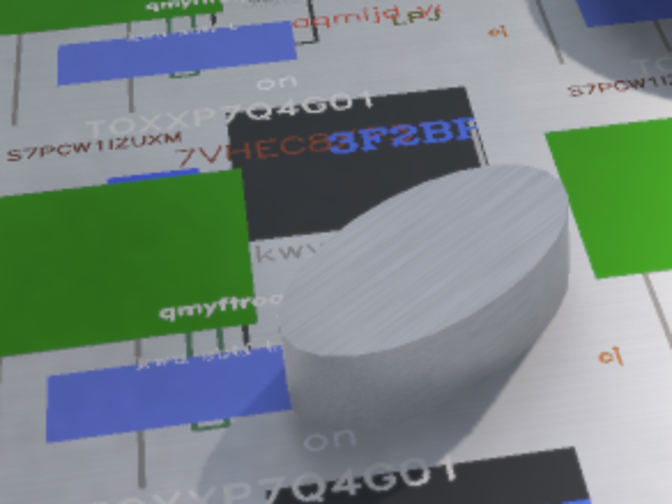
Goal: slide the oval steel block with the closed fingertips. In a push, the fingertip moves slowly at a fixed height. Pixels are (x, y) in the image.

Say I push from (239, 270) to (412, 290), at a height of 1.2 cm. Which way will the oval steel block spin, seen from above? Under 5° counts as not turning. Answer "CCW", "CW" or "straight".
straight

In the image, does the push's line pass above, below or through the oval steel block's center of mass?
Through it

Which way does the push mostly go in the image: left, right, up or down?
right
